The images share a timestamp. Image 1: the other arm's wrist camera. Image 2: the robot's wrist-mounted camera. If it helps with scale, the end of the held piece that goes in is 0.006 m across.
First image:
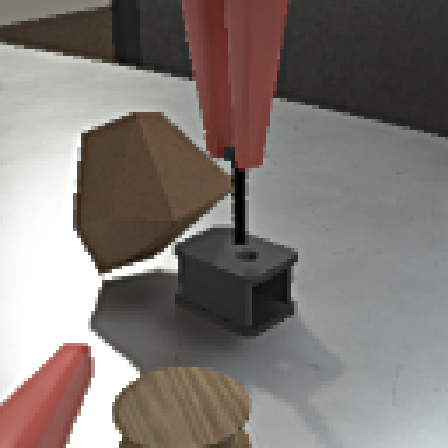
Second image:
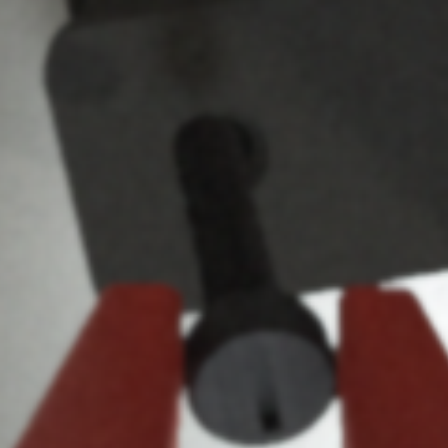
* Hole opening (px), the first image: (247, 255)
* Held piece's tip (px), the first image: (239, 243)
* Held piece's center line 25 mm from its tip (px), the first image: (239, 178)
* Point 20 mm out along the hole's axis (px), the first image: (246, 207)
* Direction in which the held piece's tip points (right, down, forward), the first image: [0.01, 0.97, 0.26]
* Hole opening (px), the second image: (217, 155)
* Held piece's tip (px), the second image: (204, 141)
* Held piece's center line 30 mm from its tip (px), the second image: (251, 337)
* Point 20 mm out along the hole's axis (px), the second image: (213, 252)
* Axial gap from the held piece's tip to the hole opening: 6.8 mm
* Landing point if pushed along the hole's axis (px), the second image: (206, 112)
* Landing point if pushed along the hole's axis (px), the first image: (240, 259)

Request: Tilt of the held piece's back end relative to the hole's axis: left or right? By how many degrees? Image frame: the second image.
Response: Right, 8 deg

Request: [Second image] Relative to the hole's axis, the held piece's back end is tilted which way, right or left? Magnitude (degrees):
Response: Right, 8 deg

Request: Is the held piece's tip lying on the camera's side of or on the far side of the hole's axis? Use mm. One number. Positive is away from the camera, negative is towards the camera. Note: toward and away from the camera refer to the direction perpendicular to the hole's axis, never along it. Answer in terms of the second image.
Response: -4.2

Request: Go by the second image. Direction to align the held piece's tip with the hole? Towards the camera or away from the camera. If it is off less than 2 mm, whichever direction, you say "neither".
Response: Away

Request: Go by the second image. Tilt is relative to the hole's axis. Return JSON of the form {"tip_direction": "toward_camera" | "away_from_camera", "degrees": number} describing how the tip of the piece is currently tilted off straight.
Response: {"tip_direction": "toward_camera", "degrees": 6}

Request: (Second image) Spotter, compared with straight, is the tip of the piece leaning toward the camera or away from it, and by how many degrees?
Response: Toward the camera, 6°

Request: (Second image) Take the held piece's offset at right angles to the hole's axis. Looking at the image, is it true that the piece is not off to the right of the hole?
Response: Yes

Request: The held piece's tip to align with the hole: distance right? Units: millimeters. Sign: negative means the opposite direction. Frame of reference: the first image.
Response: 2.8

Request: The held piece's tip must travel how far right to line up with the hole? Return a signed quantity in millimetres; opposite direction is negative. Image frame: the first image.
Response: 2.8
